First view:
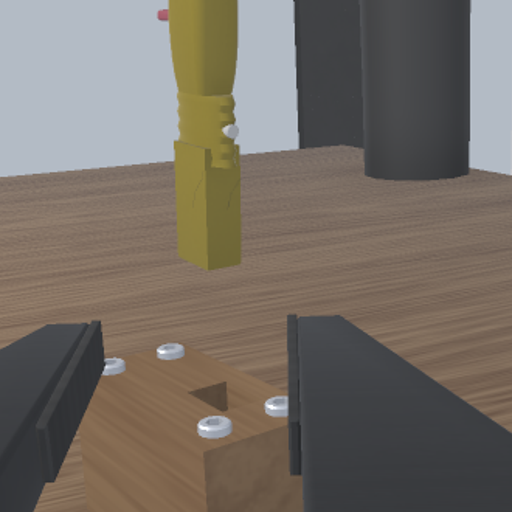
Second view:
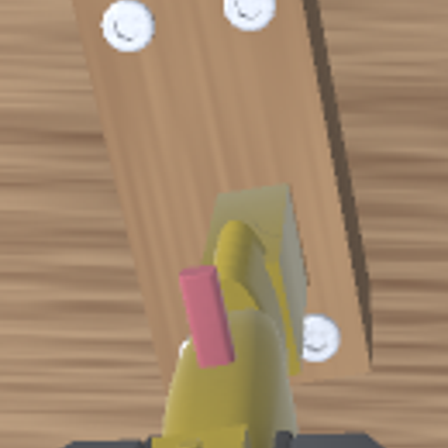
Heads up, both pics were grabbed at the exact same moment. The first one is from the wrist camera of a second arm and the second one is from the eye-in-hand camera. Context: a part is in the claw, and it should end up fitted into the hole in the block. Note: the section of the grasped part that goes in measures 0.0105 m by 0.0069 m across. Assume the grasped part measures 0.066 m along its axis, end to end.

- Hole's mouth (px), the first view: [224, 396]
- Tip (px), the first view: [209, 260]
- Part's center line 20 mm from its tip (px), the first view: [206, 149]
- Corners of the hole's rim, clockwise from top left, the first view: [186, 392], [226, 381], [263, 399], [222, 412]
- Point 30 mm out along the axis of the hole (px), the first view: [214, 229]
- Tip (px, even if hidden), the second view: [263, 237]
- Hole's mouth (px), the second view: [263, 241]
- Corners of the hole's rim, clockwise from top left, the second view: [216, 196], [290, 184], [310, 285], [237, 297]
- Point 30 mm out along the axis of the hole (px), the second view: [244, 333]
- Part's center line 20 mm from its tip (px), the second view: [251, 319]
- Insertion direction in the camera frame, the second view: [0.00, -0.36, 0.93]
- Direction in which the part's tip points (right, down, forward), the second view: [-0.01, -0.42, 0.91]
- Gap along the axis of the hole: 0.0229 m
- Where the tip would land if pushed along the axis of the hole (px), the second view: [275, 178]
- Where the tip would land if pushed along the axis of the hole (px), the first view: [216, 381]

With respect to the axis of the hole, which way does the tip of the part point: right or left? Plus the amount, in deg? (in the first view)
2° left

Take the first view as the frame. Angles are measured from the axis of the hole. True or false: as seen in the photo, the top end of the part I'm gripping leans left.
False

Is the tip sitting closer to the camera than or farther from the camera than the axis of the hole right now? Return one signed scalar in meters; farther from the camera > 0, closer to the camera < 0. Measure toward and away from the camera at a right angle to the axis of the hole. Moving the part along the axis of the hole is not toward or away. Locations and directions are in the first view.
+0.0074

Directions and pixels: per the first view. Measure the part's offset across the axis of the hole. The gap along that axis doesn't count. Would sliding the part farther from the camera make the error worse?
Yes

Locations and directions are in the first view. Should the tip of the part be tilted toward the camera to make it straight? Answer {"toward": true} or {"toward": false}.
{"toward": true}

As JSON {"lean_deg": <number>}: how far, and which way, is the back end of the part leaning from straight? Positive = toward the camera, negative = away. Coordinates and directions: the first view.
{"lean_deg": 4}

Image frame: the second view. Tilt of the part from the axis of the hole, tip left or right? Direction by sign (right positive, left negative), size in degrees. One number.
-1
